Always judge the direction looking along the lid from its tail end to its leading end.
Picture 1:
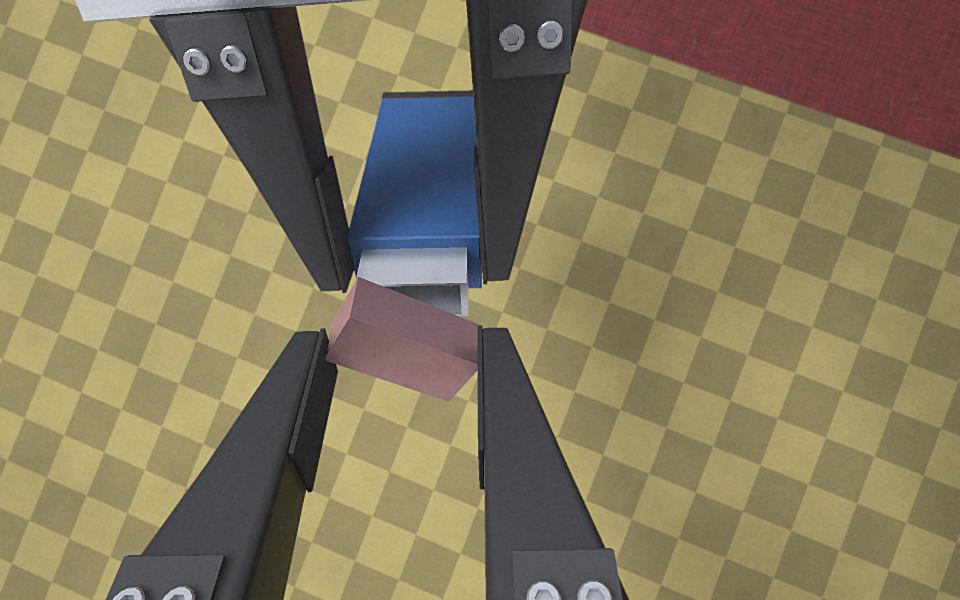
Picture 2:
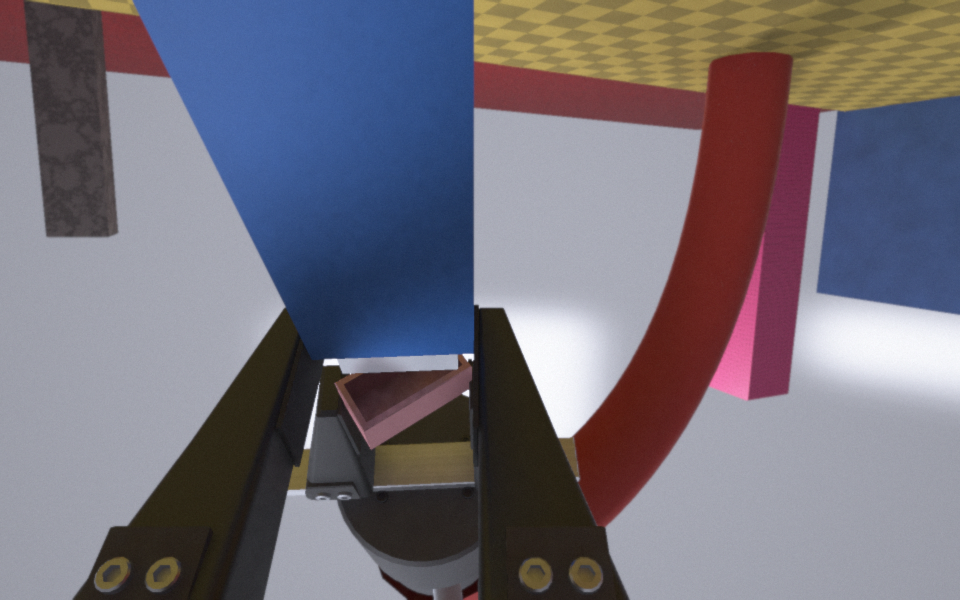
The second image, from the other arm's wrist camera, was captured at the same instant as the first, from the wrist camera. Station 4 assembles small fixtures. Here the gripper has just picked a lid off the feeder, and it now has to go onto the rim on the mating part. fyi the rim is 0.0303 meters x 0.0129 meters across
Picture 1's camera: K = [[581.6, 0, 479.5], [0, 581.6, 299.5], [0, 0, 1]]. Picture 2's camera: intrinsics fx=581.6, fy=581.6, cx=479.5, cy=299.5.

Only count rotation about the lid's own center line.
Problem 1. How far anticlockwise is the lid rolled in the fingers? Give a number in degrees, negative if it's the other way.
-31
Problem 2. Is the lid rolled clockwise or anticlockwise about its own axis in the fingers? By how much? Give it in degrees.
31 deg clockwise
